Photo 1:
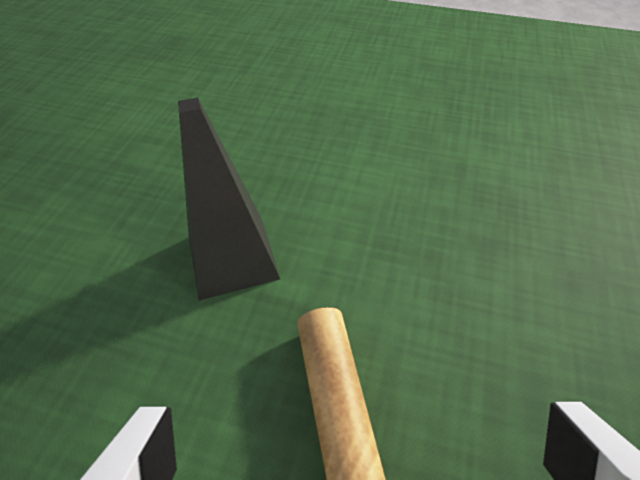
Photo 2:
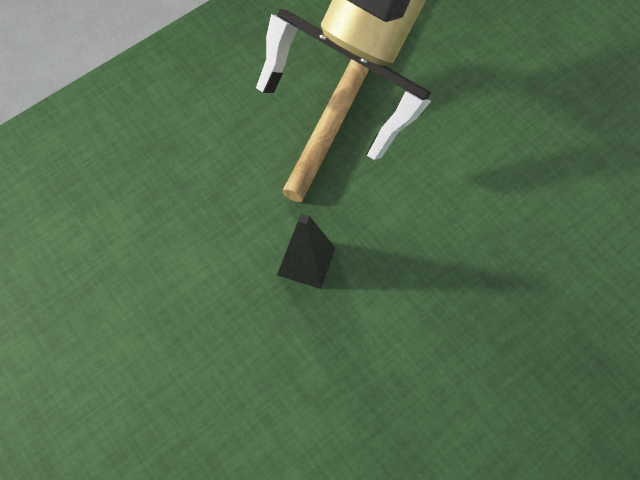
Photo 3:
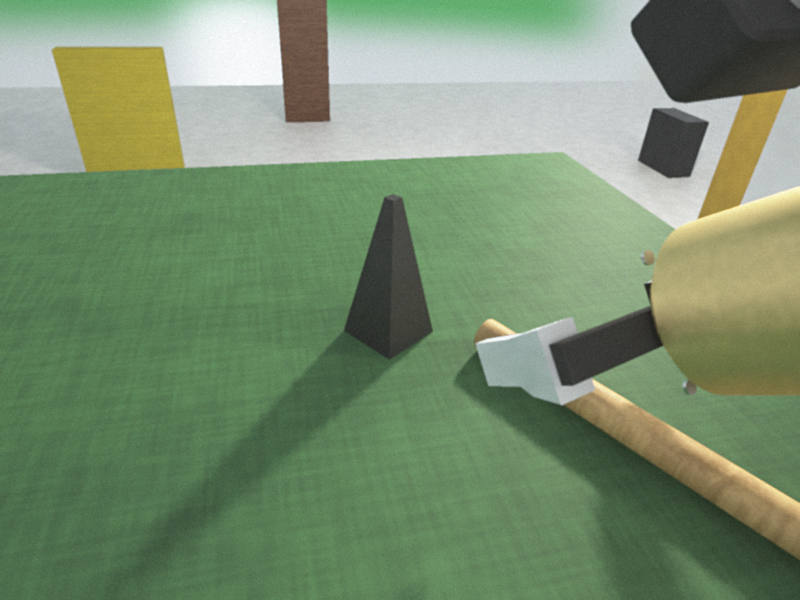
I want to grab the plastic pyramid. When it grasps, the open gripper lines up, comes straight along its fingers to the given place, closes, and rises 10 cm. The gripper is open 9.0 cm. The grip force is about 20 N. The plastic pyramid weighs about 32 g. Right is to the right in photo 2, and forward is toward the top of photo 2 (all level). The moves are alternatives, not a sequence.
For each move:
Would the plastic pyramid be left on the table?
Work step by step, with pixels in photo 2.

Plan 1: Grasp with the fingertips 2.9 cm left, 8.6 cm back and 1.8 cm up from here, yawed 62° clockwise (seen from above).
Open fingertips: [264, 282] and [284, 160]
Their height above the table: 5.8 cm
Way in: clear.
The fingers overlap it by 3.0 cm from their tips.
Width at the pads: 1.1 cm
Once gripped, the pads press on it about 15° from head-on.
Weight: about 32 g
Center of mass: [305, 249]
The pads can hold that.
Answer: No.

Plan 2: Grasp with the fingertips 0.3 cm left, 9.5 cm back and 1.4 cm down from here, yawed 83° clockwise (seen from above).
Open fingertips: [281, 303] and [343, 199]
Their height above the table: 2.6 cm
Way in: clear.
The fingers overlap it by 1.4 cm from their tips.
Width at the pads: 2.6 cm
Once gripped, the pads press on it about 20° from head-on.
Weight: about 32 g
Center of mass: [305, 249]
The pads can hold that.
Answer: No.

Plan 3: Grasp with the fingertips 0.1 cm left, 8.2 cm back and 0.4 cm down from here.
Open fingertips: [264, 193] and [370, 261]
Their height above the table: 3.6 cm
Way in: clear.
The fingers overlap it by 0.3 cm from their tips.
They only catch its edge, so the first finger pushes it aside.
Answer: Yes.

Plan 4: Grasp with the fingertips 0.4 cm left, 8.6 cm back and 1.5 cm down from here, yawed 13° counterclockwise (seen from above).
Open fingertips: [254, 217] and [372, 260]
Their height above the table: 2.5 cm
Way in: clear.
The fingers overlap it by 0.9 cm from their tips.
Width at the pads: 2.6 cm
Once gripped, the pads press on it about 20° from head-on.
Weight: about 32 g
Center of mass: [305, 249]
The pads can hold that.
Answer: No.

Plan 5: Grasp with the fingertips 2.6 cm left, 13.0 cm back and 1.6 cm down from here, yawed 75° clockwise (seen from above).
Open fingertips: [255, 358] and [303, 241]
Their height above the table: 2.4 cm
Way in: a finger hits the plastic pyramid at [319, 233].
Answer: Yes.
